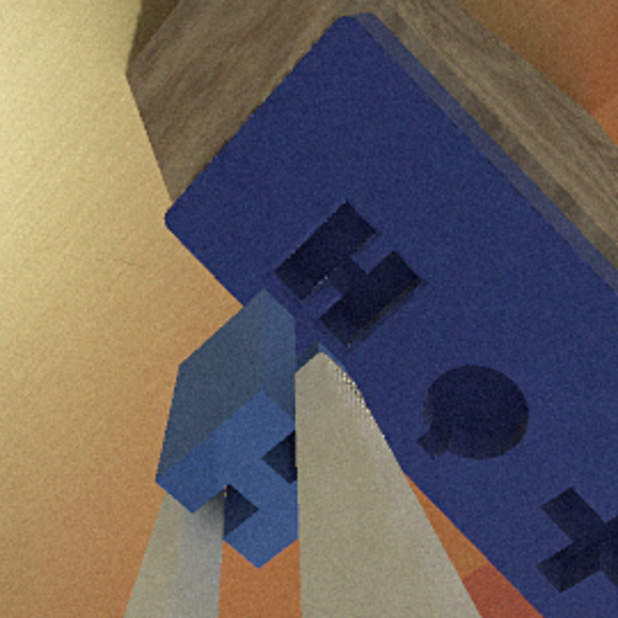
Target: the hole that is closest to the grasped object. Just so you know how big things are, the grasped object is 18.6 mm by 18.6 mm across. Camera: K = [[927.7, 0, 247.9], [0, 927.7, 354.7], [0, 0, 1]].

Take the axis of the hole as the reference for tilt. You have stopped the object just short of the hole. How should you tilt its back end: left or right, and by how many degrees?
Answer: Left, 18°
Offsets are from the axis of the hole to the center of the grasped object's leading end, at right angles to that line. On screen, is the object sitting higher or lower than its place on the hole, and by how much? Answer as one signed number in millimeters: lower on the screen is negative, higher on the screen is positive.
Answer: -6.8 mm
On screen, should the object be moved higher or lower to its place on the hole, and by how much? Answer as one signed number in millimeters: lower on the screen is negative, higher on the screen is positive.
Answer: +6.8 mm
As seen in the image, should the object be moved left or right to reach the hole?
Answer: Right
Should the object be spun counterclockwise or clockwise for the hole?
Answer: Counterclockwise
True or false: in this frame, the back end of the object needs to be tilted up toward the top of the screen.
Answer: True
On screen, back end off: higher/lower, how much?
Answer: Lower, 3°
